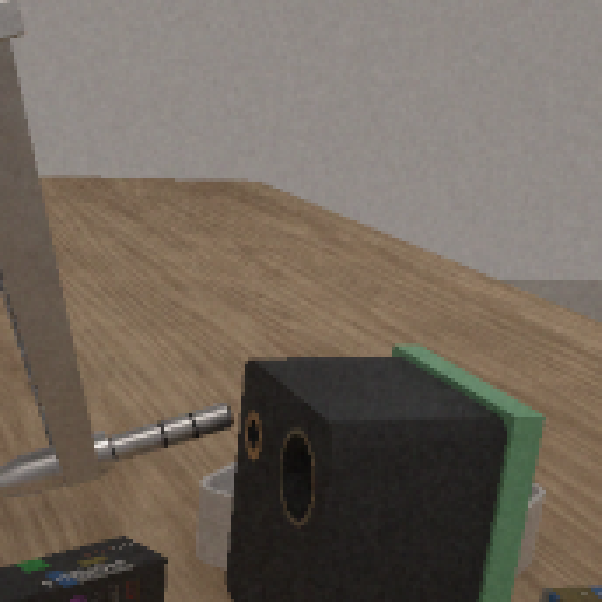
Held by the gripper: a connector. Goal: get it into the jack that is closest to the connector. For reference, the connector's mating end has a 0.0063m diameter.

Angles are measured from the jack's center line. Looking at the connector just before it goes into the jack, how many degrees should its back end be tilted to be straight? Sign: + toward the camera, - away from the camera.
+7°
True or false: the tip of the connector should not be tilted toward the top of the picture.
True
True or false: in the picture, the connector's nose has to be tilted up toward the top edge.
False
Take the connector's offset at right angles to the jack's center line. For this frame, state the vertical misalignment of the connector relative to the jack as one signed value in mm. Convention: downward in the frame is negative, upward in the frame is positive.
+5.0 mm
